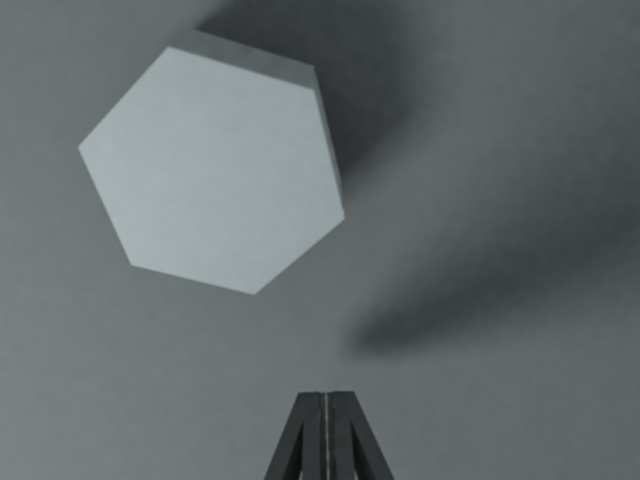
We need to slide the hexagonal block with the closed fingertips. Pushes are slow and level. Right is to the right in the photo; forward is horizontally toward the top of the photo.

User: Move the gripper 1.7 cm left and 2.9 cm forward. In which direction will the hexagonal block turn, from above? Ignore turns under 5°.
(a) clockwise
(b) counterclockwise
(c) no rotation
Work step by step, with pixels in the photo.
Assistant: The push goes from (326, 405) to (212, 260).
In the photo, it goes mostly up.
The center of mass is at (223, 164). Projected to the push's height, it's at (220, 171).
The push's line passes left of the center of mass.
Pushing up, left of the center of mass, turns it clockwise.
Answer: a

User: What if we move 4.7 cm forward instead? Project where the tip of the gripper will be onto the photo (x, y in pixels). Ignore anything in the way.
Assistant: (328, 144)
